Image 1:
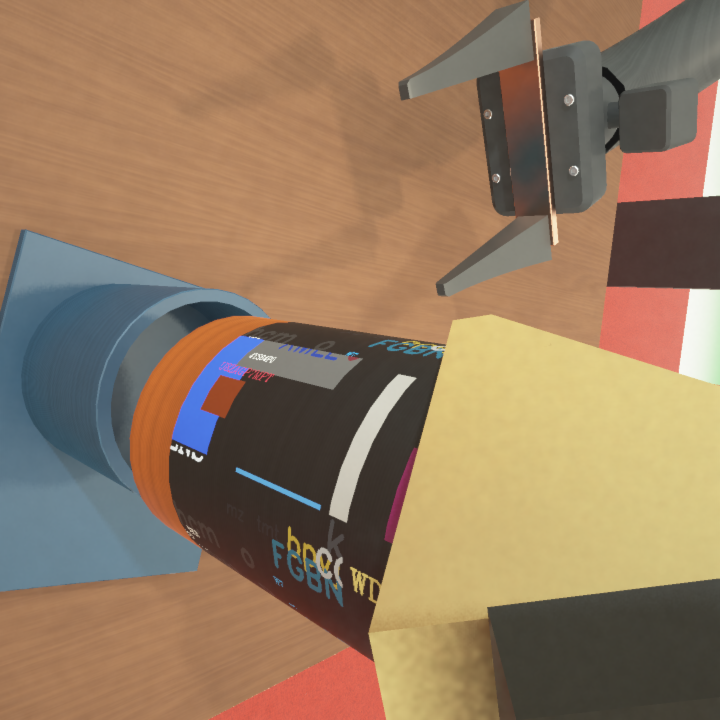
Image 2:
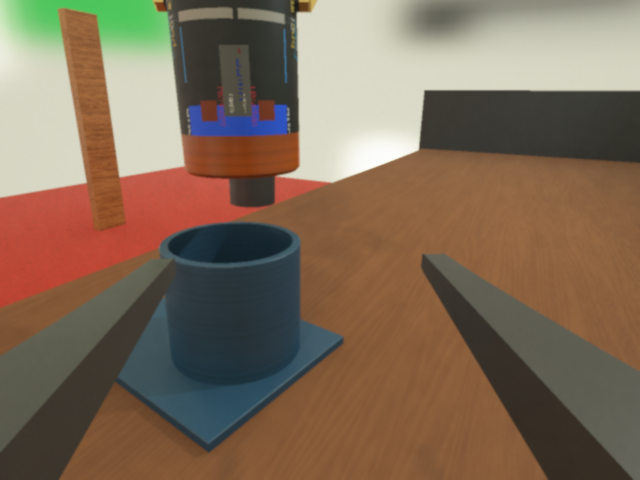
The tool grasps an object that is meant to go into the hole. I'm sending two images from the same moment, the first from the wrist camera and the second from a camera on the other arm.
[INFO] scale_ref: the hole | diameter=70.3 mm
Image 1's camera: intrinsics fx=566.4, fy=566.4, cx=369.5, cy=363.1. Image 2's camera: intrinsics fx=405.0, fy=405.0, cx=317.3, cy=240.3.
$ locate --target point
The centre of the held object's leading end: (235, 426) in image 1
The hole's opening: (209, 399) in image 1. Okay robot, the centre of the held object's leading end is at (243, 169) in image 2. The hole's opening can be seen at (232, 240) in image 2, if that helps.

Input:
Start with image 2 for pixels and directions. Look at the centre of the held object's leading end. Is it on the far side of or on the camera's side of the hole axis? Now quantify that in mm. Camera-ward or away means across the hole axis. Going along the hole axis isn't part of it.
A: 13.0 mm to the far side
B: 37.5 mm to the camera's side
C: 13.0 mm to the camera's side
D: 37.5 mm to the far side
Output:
A
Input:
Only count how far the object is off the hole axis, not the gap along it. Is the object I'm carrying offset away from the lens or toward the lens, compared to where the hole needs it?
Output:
It's offset away from the lens.
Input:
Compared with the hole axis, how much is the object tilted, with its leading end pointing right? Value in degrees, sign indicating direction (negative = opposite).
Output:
1
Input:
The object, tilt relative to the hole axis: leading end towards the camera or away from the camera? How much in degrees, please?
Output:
Towards, 1°
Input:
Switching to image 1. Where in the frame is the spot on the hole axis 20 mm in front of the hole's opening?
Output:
(242, 409)
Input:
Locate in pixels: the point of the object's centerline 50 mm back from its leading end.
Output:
(359, 471)
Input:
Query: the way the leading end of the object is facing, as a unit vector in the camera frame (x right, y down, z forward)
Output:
[-0.74, -0.14, 0.66]
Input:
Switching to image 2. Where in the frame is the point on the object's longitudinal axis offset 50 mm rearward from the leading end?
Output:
(237, 77)
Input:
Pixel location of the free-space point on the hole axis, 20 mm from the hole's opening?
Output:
(230, 206)
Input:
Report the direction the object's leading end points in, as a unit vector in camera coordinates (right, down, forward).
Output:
[0.01, 0.95, 0.32]
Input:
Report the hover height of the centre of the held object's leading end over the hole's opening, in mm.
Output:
38.6 mm
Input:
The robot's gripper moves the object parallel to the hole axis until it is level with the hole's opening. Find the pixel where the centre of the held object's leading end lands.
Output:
(246, 233)
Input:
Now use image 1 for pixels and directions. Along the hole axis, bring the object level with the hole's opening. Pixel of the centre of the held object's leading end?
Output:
(169, 404)
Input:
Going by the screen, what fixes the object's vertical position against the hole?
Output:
Bring it higher
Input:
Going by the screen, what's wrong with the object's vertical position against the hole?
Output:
It's low
